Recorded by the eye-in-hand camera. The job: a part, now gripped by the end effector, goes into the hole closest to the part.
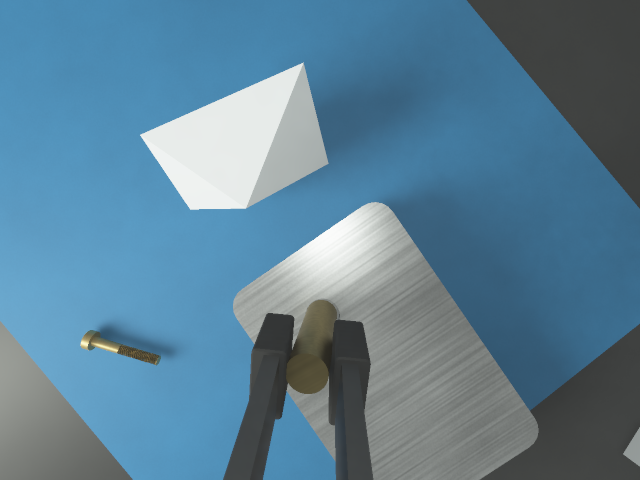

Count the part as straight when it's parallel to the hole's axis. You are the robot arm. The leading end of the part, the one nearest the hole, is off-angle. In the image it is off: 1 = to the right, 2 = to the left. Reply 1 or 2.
1

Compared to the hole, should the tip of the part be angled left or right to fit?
Left.

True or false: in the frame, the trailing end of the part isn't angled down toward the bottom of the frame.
False

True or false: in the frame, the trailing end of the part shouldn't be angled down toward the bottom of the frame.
True

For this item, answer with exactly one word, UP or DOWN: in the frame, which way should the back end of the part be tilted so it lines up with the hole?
UP

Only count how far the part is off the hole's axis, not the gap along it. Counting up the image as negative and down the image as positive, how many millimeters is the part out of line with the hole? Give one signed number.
-1.1 mm

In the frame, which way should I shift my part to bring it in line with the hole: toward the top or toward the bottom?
bottom
